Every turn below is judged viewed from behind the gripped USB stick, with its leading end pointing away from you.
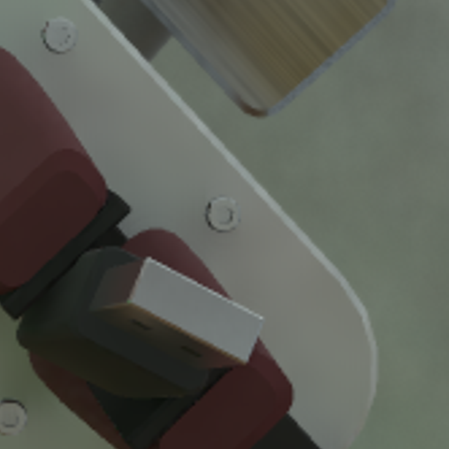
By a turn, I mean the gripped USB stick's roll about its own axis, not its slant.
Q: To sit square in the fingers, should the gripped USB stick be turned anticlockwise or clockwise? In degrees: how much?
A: anticlockwise, 20°
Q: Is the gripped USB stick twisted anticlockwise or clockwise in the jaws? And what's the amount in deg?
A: clockwise, 20°
